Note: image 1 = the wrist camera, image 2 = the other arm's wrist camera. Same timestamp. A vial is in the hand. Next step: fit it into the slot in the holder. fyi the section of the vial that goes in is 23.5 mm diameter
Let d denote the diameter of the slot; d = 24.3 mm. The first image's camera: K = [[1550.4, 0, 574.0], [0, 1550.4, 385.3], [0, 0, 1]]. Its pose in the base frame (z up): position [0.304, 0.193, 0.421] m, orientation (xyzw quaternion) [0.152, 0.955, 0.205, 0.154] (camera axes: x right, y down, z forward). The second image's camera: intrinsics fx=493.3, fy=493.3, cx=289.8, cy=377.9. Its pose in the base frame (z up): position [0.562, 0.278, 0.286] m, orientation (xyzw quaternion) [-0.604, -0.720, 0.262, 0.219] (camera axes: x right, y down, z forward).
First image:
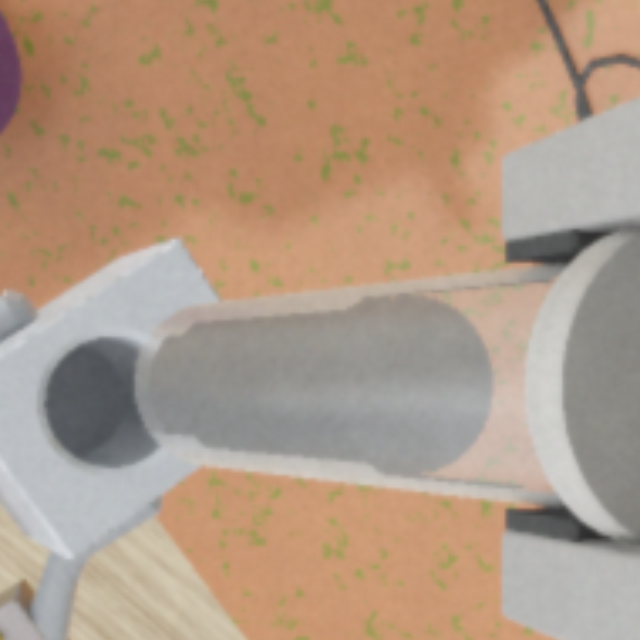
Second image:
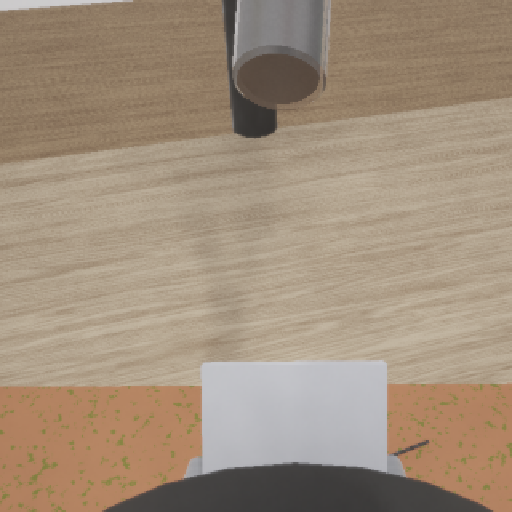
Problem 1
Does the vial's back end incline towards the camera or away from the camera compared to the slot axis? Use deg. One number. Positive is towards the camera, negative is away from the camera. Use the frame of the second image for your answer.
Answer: -5.5
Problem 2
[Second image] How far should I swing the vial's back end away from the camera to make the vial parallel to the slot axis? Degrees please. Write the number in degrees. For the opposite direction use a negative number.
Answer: -5.5
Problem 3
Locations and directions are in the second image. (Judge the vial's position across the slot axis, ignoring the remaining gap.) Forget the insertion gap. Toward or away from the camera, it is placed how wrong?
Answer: Too far away from the camera
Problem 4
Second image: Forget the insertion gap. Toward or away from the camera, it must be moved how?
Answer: Toward the camera
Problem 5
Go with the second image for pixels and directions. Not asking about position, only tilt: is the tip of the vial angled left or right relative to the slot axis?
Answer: Left
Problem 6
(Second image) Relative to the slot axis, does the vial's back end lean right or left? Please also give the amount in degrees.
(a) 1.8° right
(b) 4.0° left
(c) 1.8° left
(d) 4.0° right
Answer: d
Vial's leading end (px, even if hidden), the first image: (212, 384)
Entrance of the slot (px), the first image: (115, 402)
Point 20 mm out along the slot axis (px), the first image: (138, 403)
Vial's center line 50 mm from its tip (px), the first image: (372, 384)
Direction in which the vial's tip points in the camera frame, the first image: [-0.57, 0.00, 0.82]
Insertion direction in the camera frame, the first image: [-0.47, 0.00, 0.88]
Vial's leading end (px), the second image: (279, 84)
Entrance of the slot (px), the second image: (292, 362)
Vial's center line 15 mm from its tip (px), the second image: (282, 27)
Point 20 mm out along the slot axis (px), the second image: (291, 281)
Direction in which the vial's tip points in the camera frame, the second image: [-0.06, 1.00, -0.07]
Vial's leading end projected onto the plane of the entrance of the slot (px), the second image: (281, 362)
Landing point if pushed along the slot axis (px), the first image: (114, 384)
